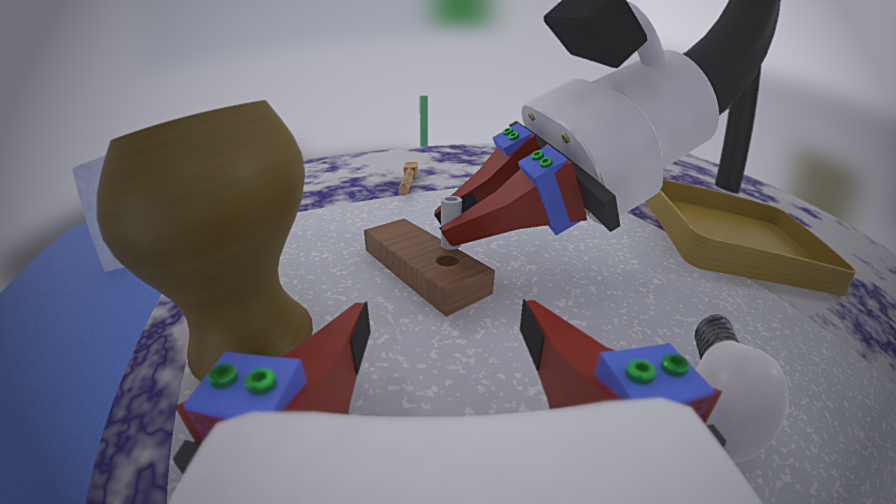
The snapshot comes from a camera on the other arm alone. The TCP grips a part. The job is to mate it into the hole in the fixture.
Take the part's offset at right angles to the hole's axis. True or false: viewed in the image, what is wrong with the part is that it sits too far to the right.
True
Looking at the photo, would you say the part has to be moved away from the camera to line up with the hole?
No
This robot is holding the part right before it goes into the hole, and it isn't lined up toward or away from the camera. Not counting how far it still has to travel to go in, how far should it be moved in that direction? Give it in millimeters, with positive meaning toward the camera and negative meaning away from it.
+14.2 mm
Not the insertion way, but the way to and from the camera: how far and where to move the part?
14.2 mm closer to the camera
